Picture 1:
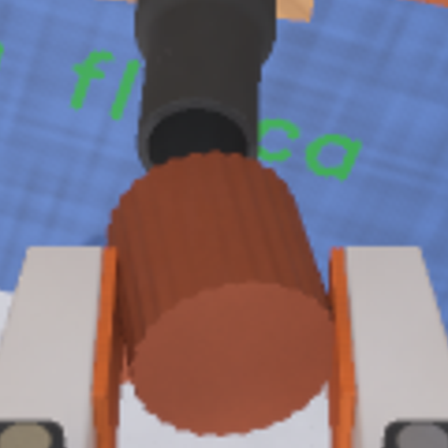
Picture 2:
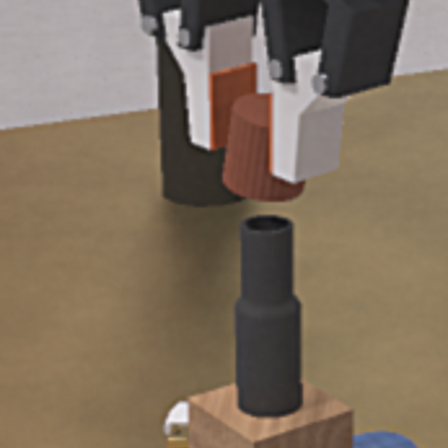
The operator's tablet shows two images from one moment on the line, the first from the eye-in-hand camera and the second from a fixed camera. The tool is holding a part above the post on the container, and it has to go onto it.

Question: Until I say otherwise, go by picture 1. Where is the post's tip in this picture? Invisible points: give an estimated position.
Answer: (197, 148)
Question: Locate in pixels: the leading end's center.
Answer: (202, 229)
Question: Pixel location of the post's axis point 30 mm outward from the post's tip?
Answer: (185, 341)
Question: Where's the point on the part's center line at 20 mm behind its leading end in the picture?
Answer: (236, 360)
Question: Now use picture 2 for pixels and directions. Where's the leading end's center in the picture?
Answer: (263, 182)
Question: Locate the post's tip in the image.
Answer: (266, 223)
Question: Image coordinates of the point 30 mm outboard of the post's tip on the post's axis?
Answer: (264, 111)
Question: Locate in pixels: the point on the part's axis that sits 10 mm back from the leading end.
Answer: (268, 147)
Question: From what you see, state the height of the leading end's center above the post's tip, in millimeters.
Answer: 12 mm
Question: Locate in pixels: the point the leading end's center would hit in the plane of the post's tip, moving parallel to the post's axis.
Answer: (264, 226)
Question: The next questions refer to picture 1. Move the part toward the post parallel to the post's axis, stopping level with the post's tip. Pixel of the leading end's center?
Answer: (206, 160)
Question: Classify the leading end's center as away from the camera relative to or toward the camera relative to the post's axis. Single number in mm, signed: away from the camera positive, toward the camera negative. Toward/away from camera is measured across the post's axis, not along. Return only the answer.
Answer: 2
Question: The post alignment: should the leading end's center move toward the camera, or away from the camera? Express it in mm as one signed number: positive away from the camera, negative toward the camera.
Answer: -2
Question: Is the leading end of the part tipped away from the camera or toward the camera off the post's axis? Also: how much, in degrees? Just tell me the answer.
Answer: away, 2°
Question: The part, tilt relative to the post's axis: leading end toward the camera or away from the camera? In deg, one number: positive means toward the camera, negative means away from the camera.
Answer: -2
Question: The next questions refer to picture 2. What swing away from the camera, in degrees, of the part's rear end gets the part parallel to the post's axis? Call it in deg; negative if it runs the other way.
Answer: 8
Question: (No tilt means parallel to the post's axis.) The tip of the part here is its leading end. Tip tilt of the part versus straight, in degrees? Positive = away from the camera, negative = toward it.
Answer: +8°
